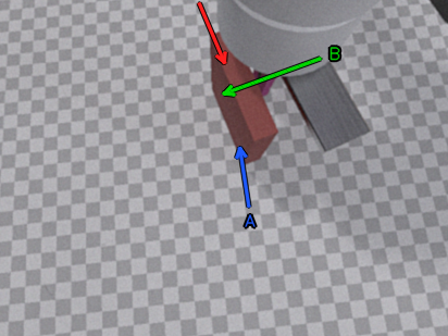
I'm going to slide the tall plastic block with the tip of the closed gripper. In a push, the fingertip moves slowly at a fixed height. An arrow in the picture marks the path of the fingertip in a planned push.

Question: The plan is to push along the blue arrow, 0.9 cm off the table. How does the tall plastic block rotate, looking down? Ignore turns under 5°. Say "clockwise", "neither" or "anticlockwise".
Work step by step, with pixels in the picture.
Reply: The push goes from (248, 206) to (239, 148).
In the picture, it goes mostly up.
The center of mass is at (238, 106). Projected to the push's height, it's at (235, 119).
The push's line passes through the center of mass.
Pushing up, through the center of mass, slides it with almost no turn.
Answer: neither
